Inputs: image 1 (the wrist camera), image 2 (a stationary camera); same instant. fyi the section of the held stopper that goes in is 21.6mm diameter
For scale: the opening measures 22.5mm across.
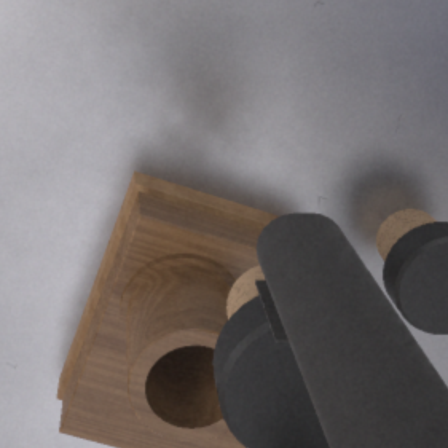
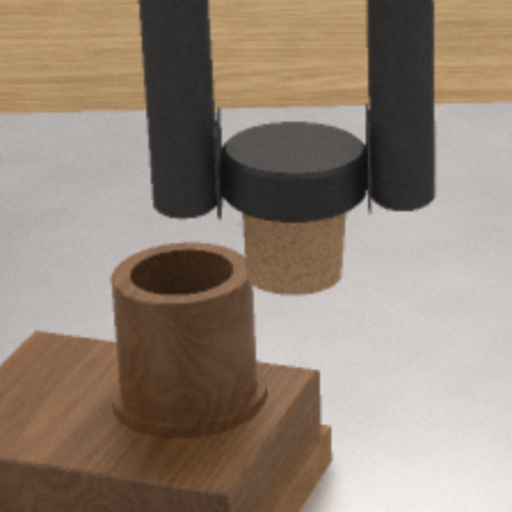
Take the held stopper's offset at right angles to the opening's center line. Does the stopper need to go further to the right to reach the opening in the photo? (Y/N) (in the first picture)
N
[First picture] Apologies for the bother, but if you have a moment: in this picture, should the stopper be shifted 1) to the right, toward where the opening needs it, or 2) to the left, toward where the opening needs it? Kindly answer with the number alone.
2
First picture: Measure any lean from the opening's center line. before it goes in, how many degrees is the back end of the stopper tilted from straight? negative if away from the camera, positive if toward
+2°
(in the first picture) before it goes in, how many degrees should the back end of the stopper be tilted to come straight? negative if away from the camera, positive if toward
-2°
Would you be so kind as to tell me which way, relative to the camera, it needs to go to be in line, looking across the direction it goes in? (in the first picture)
Away from the camera
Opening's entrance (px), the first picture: x=193, y=387
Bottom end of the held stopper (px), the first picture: x=273, y=305
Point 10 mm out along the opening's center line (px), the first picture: x=197, y=418
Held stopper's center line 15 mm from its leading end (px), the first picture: x=288, y=346
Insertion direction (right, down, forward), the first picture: [-0.03, -0.24, 0.97]
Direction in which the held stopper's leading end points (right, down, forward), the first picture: [-0.01, -0.20, 0.98]
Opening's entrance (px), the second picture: x=181, y=271
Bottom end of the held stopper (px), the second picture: x=294, y=274
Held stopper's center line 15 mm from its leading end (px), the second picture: x=294, y=209
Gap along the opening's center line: 6.8 mm
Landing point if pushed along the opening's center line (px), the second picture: x=295, y=302
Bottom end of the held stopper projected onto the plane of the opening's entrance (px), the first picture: x=267, y=288
